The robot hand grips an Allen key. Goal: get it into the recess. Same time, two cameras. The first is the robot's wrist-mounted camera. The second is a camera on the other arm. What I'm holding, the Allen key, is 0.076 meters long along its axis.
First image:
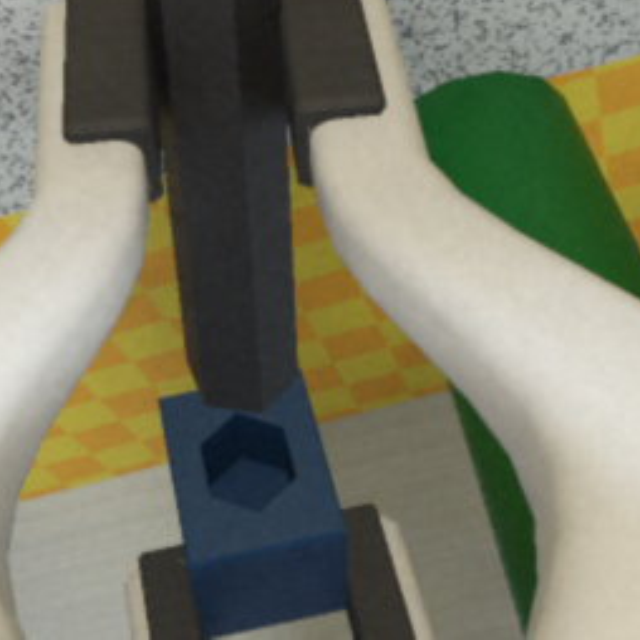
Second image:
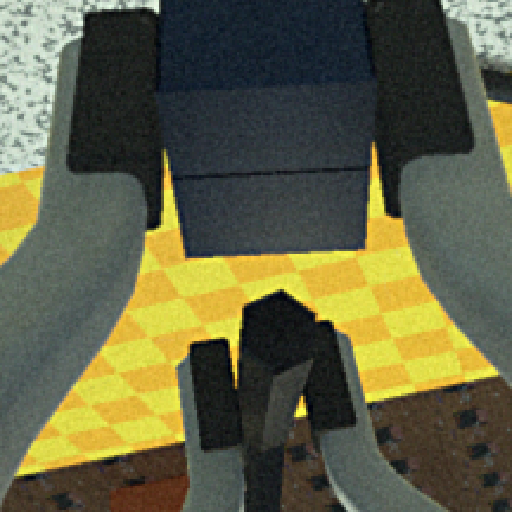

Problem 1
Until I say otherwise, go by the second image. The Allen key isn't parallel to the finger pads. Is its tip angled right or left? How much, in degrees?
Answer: right, 1°
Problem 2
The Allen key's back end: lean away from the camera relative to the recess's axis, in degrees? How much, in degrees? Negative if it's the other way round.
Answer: 14
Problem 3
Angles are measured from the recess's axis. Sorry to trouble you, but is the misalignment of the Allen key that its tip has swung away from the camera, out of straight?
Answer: No
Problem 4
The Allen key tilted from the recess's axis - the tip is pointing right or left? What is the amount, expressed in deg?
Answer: right, 3°
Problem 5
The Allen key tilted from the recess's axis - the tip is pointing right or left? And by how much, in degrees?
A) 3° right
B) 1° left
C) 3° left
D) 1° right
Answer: A
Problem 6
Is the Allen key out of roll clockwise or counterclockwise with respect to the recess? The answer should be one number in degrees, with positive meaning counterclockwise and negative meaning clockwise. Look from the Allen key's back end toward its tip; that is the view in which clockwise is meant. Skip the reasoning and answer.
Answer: 8
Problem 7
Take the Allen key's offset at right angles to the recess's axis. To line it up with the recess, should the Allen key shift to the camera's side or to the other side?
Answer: the other side
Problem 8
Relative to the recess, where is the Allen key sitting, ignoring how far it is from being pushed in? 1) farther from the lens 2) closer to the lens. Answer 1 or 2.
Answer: 2
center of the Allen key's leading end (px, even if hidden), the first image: [242, 373]
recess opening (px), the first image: [247, 461]
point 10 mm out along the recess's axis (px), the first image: [242, 418]
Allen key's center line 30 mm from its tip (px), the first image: [218, 87]
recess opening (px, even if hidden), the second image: [270, 175]
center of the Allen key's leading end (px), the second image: [277, 330]
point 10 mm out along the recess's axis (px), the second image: [273, 232]
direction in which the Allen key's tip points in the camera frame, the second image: [-0.01, -0.49, -0.87]
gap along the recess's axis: 25 mm
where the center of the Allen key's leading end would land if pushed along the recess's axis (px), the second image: [270, 202]
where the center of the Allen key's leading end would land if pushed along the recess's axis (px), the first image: [255, 489]
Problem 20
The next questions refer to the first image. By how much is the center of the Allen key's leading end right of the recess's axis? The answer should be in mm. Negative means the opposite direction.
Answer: 0
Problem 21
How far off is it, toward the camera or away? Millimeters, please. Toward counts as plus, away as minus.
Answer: +3 mm
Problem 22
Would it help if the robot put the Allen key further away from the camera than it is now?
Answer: Yes
